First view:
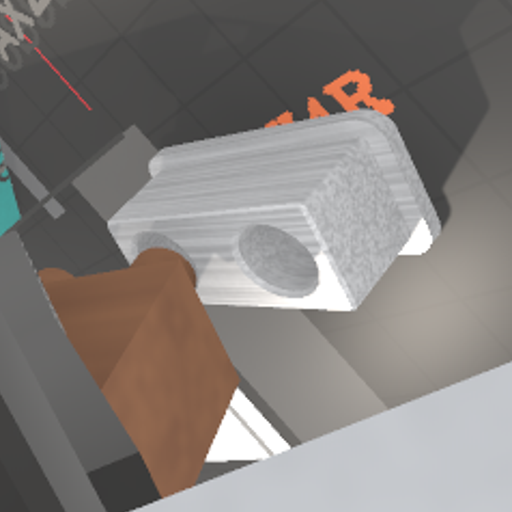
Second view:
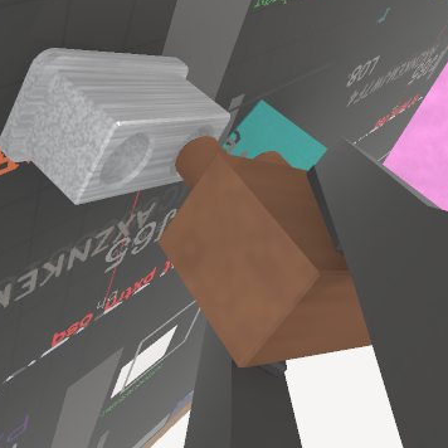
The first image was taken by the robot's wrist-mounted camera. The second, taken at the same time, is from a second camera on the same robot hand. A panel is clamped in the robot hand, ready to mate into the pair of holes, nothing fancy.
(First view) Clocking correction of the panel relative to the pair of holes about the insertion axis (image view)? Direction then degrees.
CCW 3 deg
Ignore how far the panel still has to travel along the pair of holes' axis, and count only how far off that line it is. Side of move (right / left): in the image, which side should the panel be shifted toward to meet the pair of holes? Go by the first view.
Right
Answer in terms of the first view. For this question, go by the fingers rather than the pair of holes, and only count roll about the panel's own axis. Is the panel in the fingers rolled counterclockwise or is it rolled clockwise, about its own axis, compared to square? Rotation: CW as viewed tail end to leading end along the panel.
counterclockwise
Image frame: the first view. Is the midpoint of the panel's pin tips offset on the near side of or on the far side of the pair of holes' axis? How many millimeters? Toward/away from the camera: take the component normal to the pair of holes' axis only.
13.2 mm to the far side
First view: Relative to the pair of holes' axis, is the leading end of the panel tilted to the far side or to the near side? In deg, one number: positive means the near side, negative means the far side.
-16
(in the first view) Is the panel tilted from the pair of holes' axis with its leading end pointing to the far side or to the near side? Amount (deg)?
16° to the far side
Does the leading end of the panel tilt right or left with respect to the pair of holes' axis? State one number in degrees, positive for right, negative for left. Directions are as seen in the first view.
-8
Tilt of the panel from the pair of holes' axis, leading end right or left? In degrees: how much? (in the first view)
8° left
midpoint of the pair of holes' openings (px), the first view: (214,262)
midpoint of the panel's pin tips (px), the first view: (110,280)
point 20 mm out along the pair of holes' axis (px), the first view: (111,374)
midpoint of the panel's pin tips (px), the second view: (230,160)
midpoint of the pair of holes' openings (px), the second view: (162,155)
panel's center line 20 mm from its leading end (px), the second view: (299,242)
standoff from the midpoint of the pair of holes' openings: 3.8 mm
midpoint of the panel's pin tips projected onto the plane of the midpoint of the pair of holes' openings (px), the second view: (214,147)
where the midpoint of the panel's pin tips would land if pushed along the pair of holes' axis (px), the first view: (127,263)
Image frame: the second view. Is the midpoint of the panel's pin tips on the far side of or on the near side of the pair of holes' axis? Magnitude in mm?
13.8 mm to the far side
